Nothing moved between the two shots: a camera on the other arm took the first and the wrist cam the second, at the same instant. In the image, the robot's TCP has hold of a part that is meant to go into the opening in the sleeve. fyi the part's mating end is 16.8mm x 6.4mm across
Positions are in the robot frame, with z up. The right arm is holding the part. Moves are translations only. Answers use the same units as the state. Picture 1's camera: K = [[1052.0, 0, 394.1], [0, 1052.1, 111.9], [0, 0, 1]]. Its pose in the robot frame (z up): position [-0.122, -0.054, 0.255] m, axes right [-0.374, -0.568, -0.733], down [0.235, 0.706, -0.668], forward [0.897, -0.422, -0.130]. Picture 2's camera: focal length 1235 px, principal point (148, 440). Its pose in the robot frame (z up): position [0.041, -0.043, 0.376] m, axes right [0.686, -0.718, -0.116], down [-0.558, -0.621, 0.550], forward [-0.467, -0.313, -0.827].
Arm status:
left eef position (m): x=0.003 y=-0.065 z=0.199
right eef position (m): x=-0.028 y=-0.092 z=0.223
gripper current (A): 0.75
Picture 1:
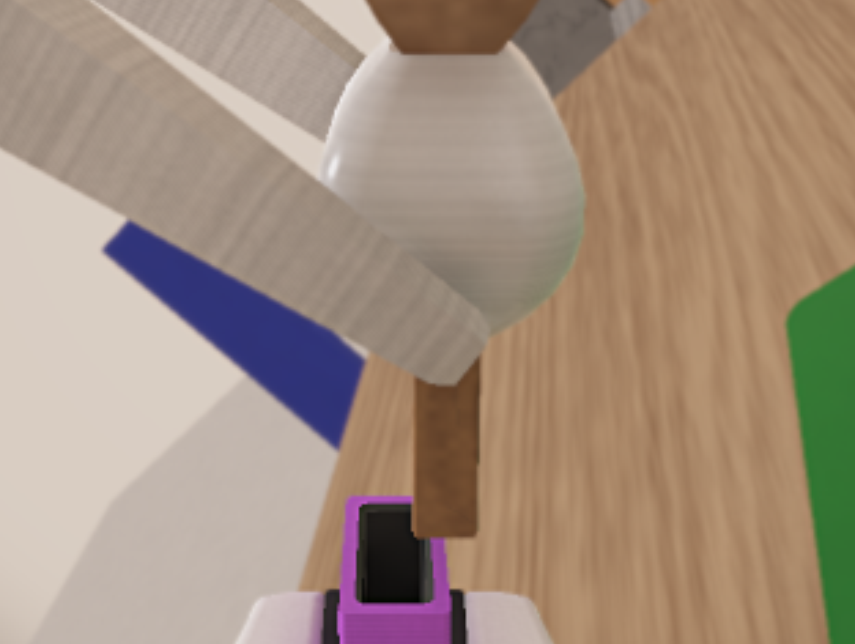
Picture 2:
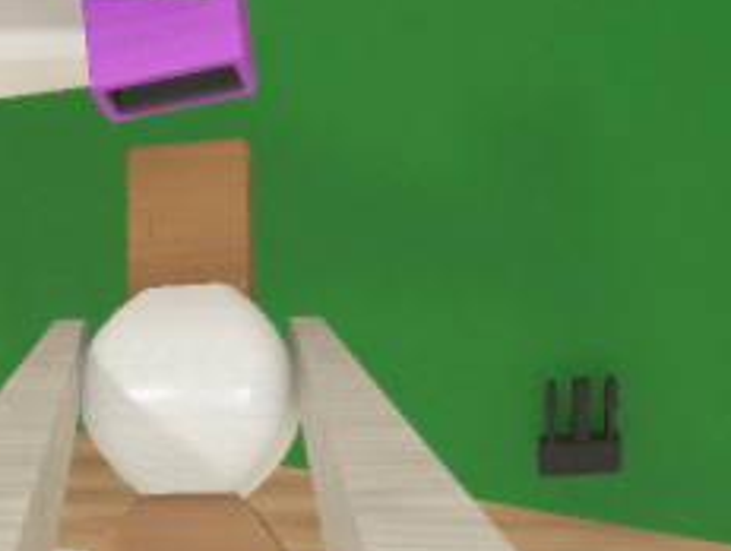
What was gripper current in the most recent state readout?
0.75 A

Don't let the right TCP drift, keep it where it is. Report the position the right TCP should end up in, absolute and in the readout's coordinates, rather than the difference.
x=-0.028 y=-0.092 z=0.223

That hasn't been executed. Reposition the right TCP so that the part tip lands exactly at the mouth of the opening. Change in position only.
x=0.004 y=0.007 z=-0.001
